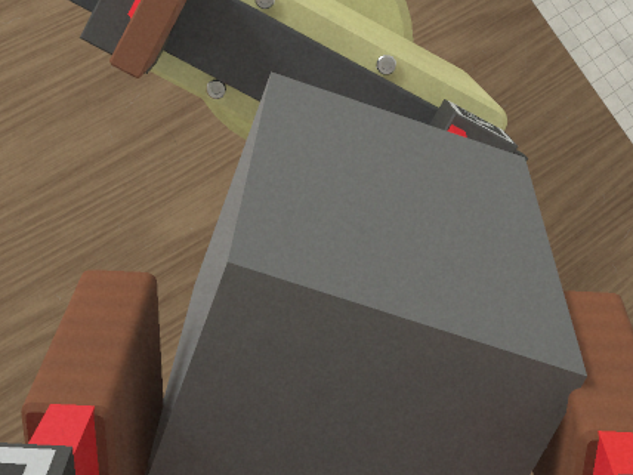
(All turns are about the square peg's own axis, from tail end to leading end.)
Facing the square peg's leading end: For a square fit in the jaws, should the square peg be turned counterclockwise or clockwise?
clockwise
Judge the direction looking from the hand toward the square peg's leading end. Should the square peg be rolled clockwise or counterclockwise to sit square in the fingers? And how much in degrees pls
18° counterclockwise
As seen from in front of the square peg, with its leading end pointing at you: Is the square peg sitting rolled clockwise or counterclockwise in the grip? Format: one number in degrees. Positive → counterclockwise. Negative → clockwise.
+18
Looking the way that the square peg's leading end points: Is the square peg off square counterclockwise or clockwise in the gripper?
clockwise
